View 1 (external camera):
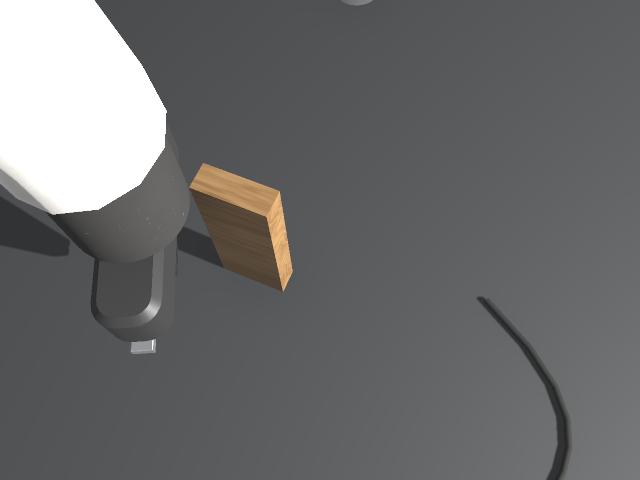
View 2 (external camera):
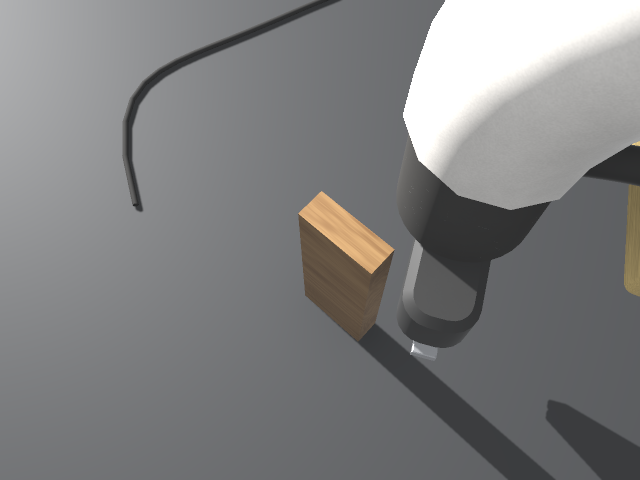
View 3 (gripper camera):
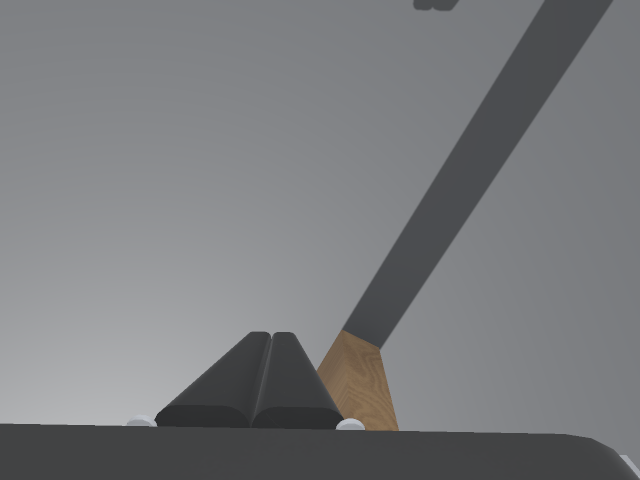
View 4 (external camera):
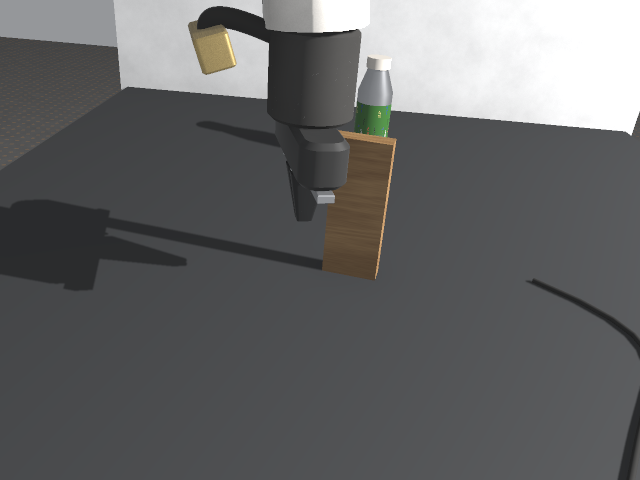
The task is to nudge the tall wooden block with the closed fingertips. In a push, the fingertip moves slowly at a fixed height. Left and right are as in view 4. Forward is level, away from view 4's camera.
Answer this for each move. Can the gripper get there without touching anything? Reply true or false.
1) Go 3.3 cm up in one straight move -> true
